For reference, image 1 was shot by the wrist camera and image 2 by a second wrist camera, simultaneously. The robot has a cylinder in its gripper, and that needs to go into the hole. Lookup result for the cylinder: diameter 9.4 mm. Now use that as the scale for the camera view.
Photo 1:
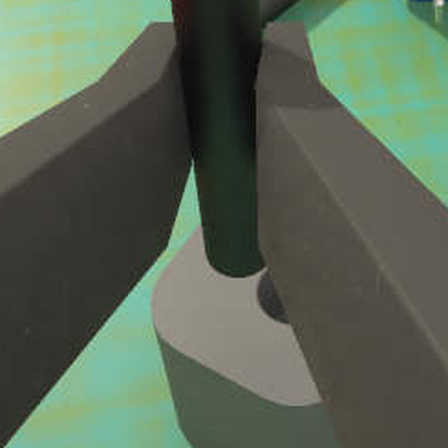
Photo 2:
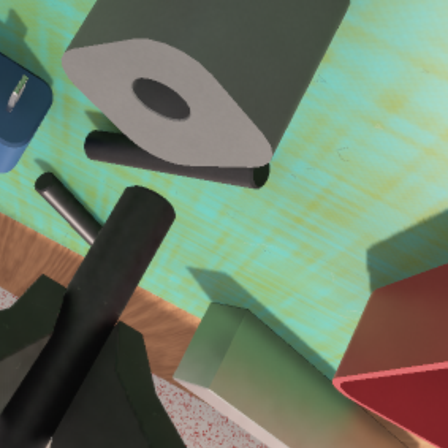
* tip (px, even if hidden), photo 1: (240, 250)
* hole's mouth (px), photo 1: (294, 289)
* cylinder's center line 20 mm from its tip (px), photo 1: (231, 157)
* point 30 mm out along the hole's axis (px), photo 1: (285, 165)
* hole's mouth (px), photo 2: (160, 100)
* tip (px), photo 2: (152, 199)
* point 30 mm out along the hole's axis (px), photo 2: (75, 247)
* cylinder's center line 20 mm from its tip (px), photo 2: (91, 305)
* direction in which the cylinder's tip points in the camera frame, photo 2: [0.48, -0.84, 0.27]
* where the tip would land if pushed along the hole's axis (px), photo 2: (201, 110)
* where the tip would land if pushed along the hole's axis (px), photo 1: (249, 320)
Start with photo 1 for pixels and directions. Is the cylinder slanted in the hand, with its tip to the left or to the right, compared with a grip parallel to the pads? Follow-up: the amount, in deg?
0 degrees
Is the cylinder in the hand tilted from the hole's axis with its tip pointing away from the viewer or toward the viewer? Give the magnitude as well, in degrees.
0 degrees
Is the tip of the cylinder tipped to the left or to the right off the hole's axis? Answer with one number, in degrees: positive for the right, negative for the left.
-1
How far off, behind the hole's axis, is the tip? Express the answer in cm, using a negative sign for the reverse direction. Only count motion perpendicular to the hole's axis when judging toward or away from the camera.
-0.40
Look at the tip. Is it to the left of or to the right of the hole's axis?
left
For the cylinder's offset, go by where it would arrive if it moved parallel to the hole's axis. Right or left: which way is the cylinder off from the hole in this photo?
It's off to the left.
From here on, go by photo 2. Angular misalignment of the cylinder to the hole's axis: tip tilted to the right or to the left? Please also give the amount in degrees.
right, 1 degree
